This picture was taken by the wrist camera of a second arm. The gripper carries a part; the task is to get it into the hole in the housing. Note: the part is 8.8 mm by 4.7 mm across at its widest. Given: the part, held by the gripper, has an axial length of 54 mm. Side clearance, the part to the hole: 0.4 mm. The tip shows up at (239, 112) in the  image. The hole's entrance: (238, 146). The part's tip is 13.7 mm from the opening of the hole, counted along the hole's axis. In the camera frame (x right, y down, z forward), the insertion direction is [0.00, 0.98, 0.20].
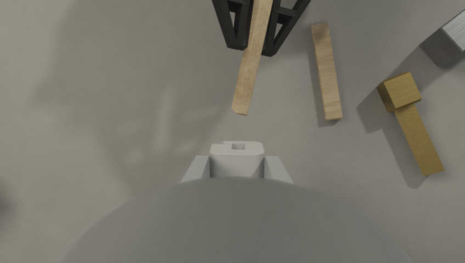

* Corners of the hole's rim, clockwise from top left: (232, 143), (245, 143), (245, 149), (231, 149)
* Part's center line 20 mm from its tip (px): (250, 61)
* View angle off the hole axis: 76 deg
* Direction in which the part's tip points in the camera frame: [-0.20, 0.96, 0.21]
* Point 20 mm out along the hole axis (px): (239, 96)
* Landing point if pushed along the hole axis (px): (238, 147)
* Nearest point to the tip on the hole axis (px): (238, 112)

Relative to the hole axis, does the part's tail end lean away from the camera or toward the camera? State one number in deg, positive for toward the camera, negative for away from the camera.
0

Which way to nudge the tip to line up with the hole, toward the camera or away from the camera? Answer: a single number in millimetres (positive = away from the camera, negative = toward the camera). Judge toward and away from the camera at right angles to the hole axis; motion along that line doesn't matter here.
1.5

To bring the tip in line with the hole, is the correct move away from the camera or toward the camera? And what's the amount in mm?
Away, 1.5 mm

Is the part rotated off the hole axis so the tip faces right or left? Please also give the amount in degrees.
Left, 12 deg

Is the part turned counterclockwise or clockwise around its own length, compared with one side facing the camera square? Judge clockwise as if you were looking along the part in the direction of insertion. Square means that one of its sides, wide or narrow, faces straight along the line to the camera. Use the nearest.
Counterclockwise

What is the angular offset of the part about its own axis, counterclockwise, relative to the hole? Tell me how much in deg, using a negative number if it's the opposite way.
13
